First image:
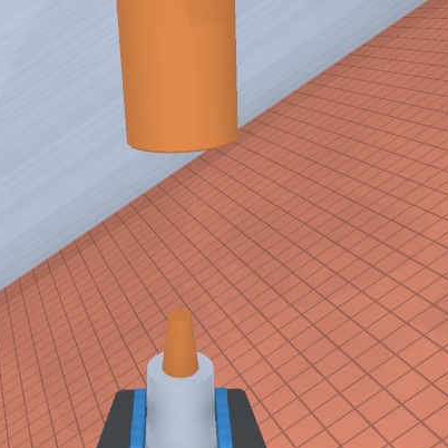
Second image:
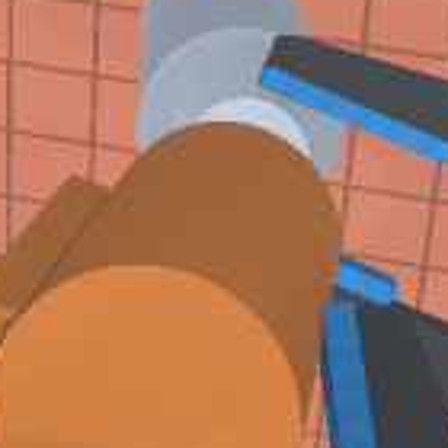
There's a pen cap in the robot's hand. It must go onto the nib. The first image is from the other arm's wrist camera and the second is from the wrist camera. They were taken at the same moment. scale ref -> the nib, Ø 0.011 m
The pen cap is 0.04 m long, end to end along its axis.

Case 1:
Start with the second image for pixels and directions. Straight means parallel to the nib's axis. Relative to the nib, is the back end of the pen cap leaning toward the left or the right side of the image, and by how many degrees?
Toward the left side, 6.8 degrees

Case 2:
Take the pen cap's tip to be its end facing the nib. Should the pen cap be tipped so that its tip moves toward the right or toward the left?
Its tip should move toward the left.

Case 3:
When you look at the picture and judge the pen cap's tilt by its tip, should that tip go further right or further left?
The tip should go further left.

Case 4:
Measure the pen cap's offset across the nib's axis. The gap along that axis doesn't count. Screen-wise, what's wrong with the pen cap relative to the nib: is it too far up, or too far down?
It's too far up on the screen.

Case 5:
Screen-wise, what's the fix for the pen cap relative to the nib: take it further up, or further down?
Take it further down on the screen.

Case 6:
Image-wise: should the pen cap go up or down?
Down

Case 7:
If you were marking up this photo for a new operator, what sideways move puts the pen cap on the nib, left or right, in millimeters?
Right, 3 mm

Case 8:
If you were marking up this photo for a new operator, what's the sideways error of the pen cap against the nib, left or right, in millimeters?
Left, 3 mm

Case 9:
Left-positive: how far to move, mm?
-3 mm
